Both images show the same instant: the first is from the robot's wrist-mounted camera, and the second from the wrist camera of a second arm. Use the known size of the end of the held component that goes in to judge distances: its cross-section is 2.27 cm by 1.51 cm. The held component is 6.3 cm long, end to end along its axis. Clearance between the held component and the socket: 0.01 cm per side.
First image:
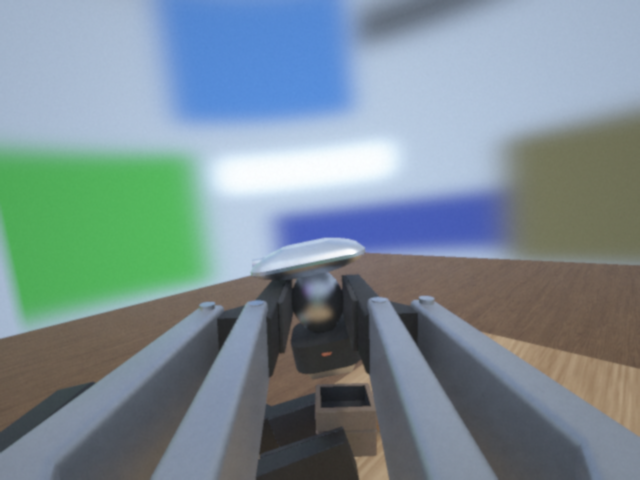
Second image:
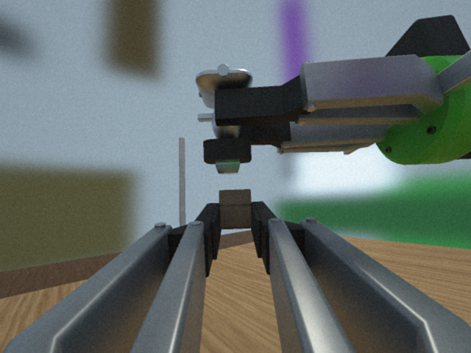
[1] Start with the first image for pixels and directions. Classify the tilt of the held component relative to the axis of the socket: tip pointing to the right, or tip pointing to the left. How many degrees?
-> 10° right
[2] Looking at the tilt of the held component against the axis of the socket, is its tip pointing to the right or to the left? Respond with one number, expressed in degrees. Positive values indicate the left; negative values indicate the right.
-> -10
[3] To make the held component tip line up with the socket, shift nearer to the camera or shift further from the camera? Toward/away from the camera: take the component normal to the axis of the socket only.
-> Nearer
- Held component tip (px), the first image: (331, 368)
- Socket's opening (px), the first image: (344, 396)
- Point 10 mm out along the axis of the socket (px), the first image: (343, 376)
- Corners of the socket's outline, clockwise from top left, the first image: (319, 386), (365, 385), (371, 406), (320, 408)
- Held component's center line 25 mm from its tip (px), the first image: (321, 320)
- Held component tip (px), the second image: (228, 173)
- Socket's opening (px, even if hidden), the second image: (234, 192)
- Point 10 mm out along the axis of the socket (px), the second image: (234, 178)
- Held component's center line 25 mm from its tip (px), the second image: (227, 137)
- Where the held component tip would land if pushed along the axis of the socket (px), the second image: (229, 191)
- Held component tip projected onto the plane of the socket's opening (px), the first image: (332, 391)
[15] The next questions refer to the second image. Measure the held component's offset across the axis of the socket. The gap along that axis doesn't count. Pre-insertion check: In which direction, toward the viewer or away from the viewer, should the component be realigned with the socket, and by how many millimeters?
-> Away from the viewer, 5.4 mm
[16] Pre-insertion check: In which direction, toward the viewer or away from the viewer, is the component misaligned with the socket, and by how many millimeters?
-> Toward the viewer, 5.4 mm
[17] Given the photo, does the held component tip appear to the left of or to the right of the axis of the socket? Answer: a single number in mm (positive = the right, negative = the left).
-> -3.9
